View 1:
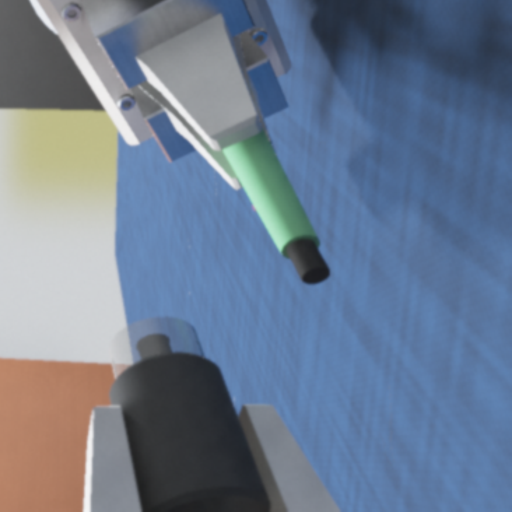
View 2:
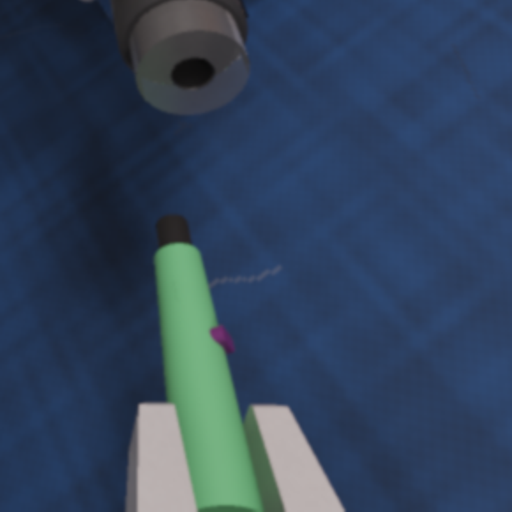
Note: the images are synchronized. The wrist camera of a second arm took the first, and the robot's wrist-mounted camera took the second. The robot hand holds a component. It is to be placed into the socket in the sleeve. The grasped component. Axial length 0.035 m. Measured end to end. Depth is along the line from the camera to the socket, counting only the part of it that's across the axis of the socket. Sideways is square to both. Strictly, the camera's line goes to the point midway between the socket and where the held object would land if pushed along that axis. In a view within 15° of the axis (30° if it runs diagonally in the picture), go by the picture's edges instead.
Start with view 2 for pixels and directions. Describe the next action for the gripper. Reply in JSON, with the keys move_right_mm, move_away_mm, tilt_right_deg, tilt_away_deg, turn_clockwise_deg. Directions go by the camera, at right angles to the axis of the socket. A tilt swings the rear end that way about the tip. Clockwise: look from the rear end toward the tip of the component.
{"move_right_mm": 7.2, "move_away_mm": -26.4, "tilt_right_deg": 2, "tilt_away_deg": -2, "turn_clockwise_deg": 0}
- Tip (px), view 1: (316, 276)
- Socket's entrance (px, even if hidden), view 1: (153, 343)
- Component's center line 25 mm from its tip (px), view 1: (252, 158)
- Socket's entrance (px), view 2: (192, 74)
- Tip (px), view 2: (171, 223)
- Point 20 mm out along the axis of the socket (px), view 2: (231, 211)
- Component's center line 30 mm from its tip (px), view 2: (212, 469)
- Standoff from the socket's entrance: 1.1 mm
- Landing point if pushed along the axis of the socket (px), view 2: (170, 216)
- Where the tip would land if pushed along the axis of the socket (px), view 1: (319, 282)
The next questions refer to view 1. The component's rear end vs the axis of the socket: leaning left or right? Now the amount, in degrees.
Right, 2°
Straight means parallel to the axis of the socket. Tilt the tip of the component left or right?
Right
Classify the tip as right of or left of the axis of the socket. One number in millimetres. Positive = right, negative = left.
27.4
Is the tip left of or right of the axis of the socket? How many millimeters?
Right, 27.4 mm
